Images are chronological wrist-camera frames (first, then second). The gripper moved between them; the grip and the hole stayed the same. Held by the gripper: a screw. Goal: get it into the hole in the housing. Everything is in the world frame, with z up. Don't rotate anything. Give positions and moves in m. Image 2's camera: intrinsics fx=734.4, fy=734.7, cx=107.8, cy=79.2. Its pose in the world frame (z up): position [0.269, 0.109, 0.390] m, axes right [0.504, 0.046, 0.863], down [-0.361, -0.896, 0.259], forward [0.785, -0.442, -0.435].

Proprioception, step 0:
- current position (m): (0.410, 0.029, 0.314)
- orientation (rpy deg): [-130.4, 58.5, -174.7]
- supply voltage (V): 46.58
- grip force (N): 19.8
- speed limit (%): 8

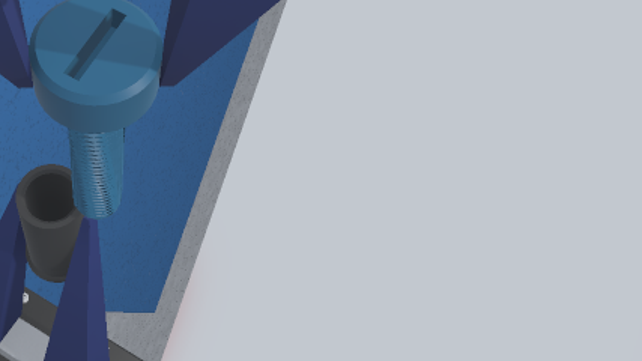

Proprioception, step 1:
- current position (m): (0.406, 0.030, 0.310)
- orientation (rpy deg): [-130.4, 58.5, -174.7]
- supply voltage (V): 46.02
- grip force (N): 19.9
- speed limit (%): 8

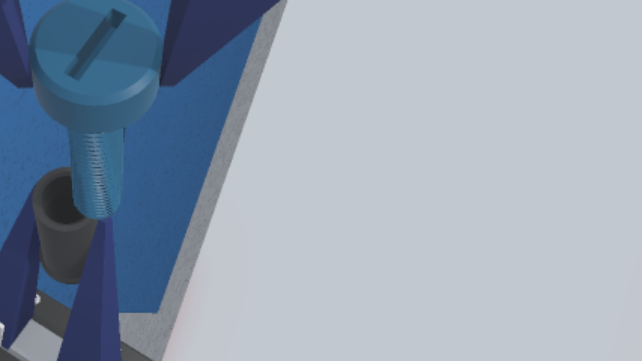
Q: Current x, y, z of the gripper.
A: (0.406, 0.030, 0.310)
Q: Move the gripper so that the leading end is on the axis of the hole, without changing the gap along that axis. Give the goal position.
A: (0.403, 0.031, 0.300)
